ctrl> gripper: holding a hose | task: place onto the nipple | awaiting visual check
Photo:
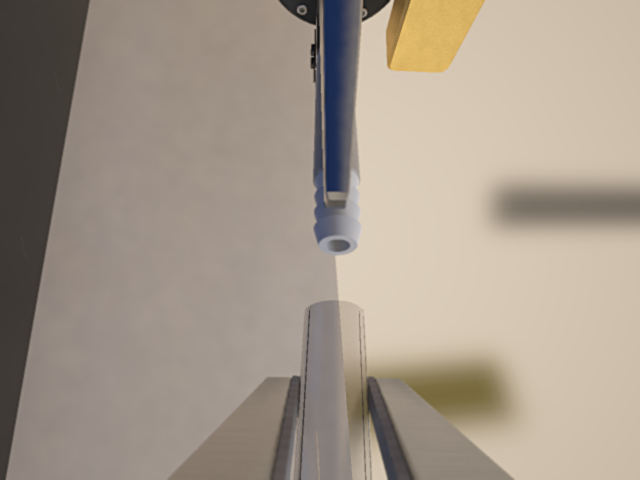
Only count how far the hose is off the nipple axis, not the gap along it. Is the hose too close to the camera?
No.
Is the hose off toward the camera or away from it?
away
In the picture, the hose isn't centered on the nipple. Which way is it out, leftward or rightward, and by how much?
Leftward, 1.4 mm
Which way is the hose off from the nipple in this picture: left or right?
left
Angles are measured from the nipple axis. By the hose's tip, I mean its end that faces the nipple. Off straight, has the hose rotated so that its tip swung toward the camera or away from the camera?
Away from the camera
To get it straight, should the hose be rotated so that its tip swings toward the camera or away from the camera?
Toward the camera
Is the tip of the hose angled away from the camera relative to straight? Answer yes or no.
yes
